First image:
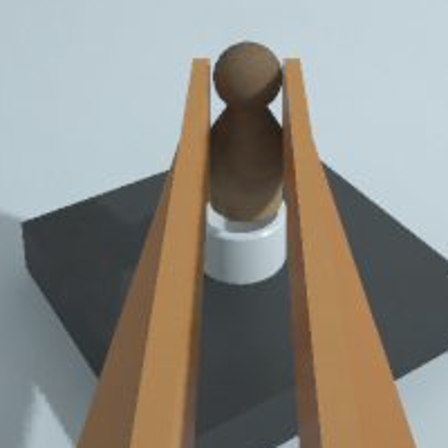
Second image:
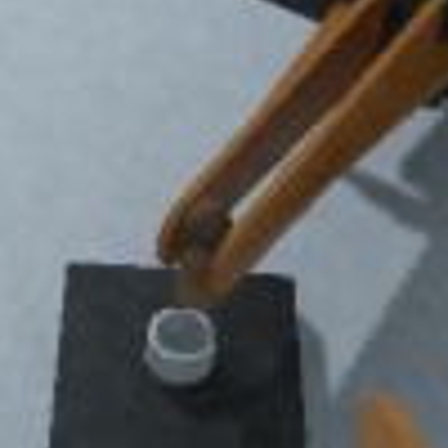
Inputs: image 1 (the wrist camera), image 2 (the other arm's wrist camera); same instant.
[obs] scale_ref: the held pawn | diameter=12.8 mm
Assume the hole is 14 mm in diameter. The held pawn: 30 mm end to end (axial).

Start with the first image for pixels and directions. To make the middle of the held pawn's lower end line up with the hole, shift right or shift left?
left
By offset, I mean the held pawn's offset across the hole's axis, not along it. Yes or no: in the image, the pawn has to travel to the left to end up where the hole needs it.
Yes
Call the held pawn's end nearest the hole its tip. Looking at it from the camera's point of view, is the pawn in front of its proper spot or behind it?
front
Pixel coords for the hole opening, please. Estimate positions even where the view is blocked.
[240, 208]
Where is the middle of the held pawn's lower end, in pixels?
[245, 201]
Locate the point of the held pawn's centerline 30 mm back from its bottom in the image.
[248, 46]
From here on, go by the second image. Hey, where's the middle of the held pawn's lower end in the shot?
[199, 292]
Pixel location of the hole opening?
[182, 332]
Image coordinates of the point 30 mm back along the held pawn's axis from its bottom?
[209, 206]
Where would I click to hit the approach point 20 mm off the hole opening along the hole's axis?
[189, 279]
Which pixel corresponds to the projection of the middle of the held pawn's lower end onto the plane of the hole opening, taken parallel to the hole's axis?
[196, 312]
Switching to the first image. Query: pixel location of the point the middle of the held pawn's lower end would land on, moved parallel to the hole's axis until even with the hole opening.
[245, 236]
